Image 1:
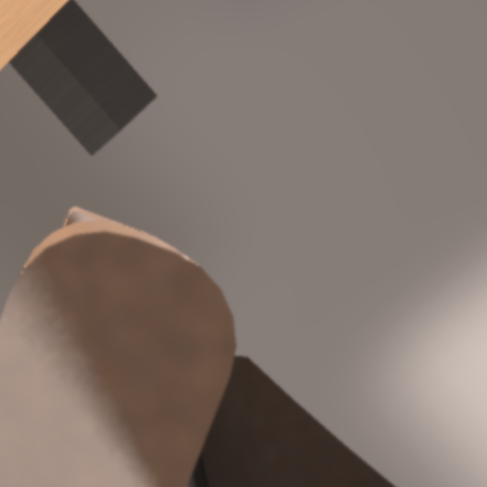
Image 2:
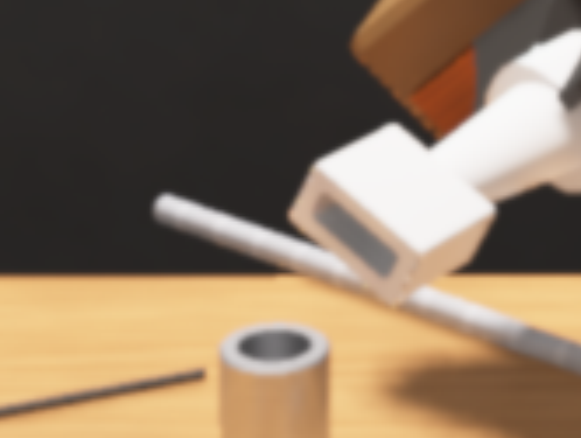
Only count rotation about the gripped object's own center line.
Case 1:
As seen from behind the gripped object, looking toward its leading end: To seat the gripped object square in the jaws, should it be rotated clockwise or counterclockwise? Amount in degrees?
20 degrees counterclockwise

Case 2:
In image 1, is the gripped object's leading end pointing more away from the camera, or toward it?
away

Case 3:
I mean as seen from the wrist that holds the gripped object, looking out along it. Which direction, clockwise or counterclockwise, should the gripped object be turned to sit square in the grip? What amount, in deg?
20 degrees counterclockwise

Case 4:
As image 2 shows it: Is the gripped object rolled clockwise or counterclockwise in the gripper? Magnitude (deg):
20 degrees counterclockwise
